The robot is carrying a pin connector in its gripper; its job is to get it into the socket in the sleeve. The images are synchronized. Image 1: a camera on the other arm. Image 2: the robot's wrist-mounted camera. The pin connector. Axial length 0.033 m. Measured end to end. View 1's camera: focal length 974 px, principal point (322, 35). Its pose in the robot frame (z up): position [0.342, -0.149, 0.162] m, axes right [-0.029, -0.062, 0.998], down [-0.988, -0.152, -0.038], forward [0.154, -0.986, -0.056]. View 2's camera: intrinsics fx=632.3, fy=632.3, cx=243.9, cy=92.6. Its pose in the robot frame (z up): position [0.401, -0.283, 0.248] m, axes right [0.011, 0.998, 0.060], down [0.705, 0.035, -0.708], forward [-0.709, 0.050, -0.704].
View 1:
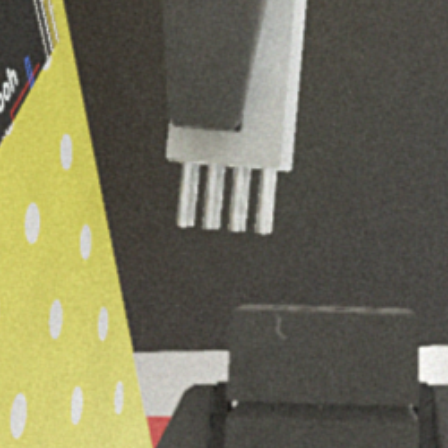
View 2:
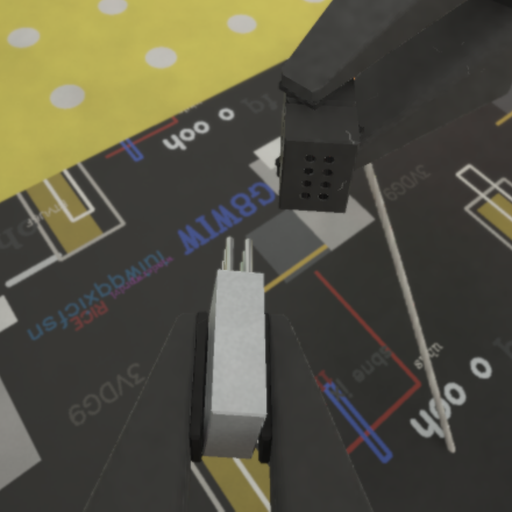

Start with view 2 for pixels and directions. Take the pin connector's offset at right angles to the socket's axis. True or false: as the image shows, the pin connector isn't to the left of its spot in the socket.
False
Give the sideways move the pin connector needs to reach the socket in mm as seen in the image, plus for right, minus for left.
+15 mm
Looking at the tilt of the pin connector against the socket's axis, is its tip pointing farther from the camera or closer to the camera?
Farther
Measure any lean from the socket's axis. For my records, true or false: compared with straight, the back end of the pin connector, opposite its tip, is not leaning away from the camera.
True
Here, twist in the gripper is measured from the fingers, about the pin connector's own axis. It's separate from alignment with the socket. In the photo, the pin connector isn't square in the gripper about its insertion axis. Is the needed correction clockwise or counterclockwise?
Counterclockwise
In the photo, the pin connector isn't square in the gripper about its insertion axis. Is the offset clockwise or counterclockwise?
Clockwise
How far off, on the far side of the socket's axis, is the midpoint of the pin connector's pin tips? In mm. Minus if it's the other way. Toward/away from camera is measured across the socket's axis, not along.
13
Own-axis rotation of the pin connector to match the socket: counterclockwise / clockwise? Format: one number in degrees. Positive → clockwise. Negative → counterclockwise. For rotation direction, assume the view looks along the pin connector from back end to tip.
-7
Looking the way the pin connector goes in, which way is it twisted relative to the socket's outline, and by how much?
Clockwise, 7°
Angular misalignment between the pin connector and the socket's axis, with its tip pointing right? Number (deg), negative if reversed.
-4
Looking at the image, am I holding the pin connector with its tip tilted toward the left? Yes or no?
Yes
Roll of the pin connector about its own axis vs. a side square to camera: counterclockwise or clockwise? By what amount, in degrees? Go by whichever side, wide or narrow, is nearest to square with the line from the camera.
Clockwise, 7 degrees
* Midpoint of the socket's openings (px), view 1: (326, 308)
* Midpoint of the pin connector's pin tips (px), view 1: (223, 229)
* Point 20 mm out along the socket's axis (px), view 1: (330, 132)
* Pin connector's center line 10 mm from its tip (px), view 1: (231, 152)
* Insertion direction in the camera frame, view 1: [-0.03, 0.97, -0.23]
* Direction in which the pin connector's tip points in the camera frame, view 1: [-0.08, 0.98, -0.17]
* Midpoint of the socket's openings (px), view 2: (316, 178)
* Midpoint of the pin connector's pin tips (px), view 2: (235, 257)
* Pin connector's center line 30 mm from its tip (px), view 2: (232, 418)
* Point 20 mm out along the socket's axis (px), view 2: (319, 273)
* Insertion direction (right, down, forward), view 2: [0.07, -0.66, 0.74]
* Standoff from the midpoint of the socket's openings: 9 mm
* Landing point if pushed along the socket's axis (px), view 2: (239, 219)
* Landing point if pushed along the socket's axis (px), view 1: (220, 300)
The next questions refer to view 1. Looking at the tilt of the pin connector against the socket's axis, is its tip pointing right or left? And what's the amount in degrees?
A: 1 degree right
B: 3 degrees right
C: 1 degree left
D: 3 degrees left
D
